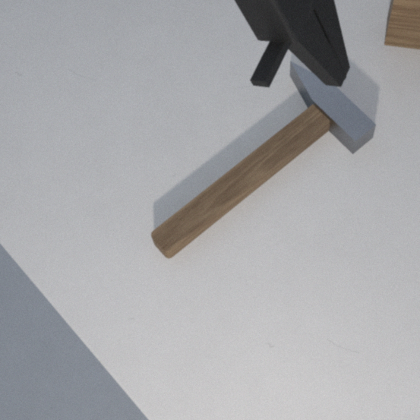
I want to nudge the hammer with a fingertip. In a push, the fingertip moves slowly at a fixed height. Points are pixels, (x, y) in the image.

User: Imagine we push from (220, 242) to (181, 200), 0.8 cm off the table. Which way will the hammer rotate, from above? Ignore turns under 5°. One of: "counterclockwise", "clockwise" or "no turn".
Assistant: clockwise
